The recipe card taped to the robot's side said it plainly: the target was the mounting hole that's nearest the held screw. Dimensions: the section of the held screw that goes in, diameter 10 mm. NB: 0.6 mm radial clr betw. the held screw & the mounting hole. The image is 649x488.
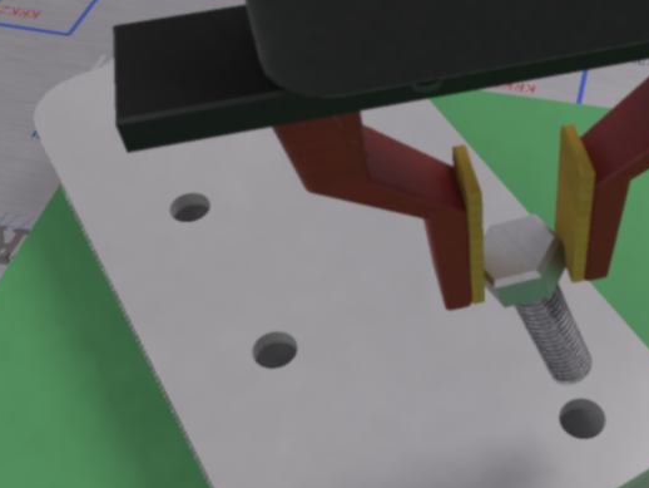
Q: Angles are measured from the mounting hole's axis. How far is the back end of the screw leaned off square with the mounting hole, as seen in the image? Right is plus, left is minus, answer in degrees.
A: -19°
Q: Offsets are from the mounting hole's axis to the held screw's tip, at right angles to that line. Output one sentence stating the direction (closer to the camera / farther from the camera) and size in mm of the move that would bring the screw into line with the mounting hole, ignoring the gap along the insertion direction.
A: Move it 2.5 mm farther from the camera.
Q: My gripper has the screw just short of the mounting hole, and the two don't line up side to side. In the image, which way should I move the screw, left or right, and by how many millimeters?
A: Right, 4.6 mm
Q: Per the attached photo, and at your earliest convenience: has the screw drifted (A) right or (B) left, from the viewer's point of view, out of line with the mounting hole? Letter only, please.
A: B
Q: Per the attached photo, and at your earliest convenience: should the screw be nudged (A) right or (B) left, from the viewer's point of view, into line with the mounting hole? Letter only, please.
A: A
